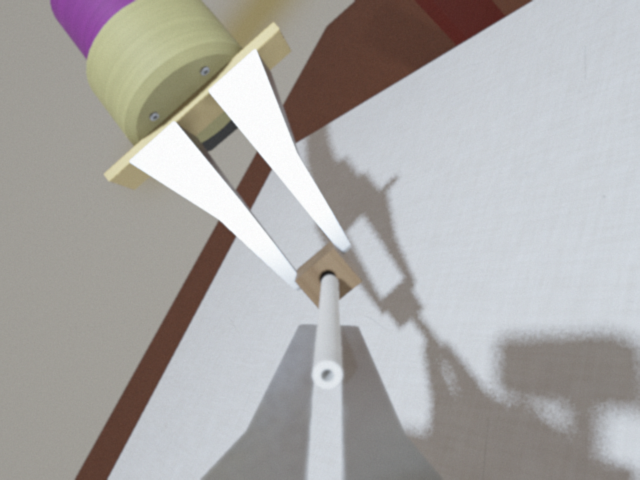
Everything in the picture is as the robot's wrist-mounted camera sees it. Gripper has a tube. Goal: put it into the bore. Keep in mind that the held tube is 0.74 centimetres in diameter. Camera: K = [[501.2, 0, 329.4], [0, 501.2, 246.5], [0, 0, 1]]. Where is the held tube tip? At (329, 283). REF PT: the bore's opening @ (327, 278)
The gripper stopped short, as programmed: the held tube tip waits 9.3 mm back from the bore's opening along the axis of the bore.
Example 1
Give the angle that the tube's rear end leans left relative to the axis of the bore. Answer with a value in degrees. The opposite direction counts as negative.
1
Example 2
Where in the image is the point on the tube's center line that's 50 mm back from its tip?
(329, 317)
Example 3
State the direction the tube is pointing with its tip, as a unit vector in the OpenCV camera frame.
[0.01, -0.16, 0.99]
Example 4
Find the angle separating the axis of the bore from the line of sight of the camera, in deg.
13°
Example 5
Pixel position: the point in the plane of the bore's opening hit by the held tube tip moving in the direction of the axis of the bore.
(329, 278)
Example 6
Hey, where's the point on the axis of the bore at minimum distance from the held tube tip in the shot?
(328, 283)
